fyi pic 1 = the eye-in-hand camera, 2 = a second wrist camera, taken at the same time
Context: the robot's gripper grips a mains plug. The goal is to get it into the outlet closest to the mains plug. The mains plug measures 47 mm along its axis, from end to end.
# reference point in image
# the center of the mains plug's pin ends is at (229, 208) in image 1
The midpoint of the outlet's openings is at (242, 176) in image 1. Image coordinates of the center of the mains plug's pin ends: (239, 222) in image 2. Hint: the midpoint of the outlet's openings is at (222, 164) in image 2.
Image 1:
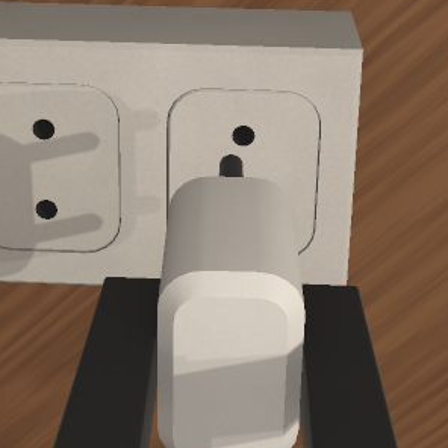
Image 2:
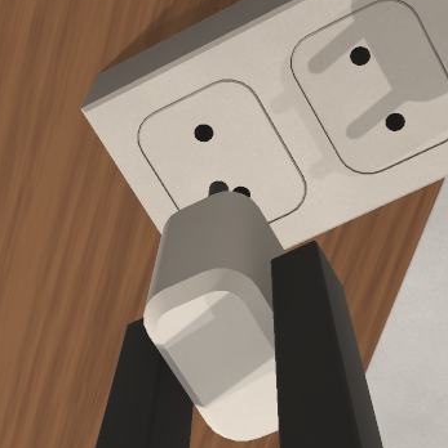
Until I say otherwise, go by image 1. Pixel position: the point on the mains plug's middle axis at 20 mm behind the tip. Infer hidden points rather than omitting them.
(229, 271)
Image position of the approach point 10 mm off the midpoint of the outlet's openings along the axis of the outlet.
(241, 200)
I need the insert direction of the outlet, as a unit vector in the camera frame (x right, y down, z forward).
[0.04, -0.30, 0.95]
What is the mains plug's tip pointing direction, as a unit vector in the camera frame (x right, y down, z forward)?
[0.02, -0.32, 0.95]
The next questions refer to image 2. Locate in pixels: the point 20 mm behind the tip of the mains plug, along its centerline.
(236, 274)
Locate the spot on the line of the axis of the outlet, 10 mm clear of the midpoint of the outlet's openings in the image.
(221, 183)
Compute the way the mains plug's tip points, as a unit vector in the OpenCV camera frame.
[0.06, -0.30, 0.95]
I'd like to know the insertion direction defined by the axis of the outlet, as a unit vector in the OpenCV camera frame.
[0.04, -0.30, 0.95]
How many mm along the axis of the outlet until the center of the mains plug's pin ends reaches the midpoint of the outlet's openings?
22.0 mm
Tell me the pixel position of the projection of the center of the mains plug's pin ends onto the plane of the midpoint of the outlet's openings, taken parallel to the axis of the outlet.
(240, 176)
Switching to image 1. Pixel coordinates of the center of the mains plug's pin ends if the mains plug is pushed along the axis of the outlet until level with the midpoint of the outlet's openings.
(231, 154)
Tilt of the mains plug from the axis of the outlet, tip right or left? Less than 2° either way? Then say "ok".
ok
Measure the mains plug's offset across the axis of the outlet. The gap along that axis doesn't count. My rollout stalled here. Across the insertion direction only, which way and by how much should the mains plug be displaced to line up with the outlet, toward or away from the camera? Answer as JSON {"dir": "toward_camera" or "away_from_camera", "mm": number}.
{"dir": "away_from_camera", "mm": 5.1}
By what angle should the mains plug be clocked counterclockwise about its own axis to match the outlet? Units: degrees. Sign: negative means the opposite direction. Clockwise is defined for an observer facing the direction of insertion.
0
